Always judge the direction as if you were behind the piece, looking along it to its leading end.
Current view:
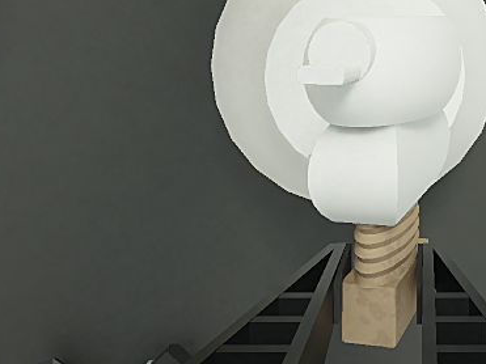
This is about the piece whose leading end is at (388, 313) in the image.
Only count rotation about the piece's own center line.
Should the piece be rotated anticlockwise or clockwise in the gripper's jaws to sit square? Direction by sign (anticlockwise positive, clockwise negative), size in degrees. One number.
13

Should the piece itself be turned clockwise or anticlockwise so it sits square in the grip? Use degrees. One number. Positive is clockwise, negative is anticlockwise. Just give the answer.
-13
